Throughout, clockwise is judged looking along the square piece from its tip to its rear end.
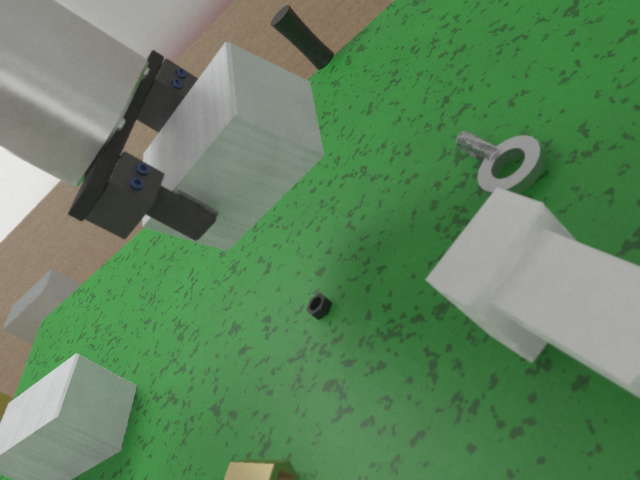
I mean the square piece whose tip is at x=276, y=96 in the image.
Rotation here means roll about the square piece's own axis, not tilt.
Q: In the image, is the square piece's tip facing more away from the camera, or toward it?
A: Toward

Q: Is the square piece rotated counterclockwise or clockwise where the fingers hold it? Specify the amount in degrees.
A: Counterclockwise, 16°

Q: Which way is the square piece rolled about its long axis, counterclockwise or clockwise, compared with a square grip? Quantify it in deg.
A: Counterclockwise, 16°
